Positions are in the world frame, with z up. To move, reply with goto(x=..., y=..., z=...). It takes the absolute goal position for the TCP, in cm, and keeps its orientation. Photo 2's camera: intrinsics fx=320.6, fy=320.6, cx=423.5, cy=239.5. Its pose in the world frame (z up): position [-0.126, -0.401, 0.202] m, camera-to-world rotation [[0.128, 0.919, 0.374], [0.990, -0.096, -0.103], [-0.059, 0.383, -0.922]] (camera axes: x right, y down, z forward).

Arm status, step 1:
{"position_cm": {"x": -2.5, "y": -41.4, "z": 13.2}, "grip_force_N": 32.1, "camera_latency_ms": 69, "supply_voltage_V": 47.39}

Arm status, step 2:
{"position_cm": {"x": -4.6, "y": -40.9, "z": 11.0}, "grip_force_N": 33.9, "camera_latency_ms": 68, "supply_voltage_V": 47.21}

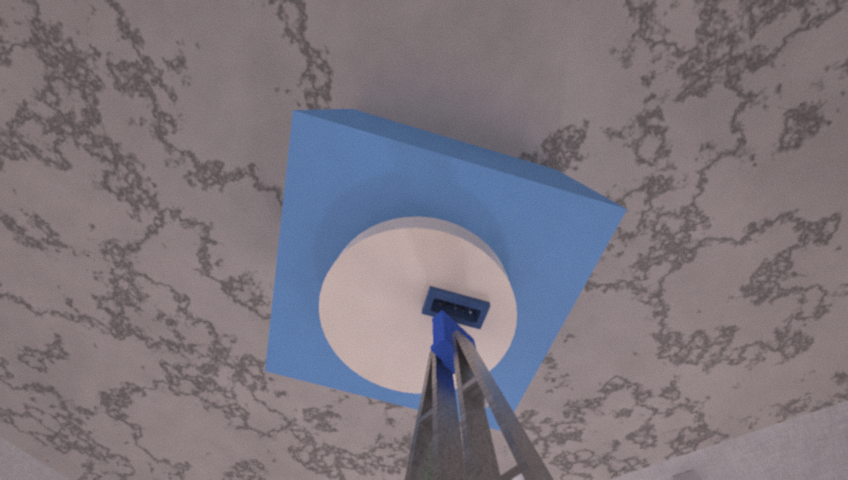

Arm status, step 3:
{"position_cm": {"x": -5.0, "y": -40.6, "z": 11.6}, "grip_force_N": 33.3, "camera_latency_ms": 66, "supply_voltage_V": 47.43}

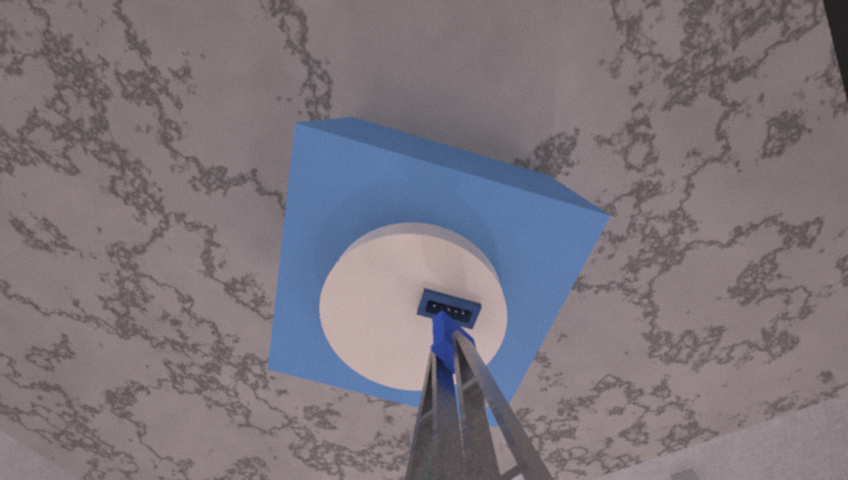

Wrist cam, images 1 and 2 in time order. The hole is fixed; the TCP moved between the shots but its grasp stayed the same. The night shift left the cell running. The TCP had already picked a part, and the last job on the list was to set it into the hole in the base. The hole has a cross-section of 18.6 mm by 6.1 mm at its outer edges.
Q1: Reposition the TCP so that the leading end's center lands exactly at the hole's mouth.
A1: goto(x=-5.2, y=-40.7, z=10.8)
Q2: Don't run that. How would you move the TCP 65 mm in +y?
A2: goto(x=-5.0, y=-34.1, z=11.6)
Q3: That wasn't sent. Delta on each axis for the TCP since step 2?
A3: {"x": -0.4, "y": 0.3, "z": 0.6}
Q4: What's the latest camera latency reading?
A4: 66 ms
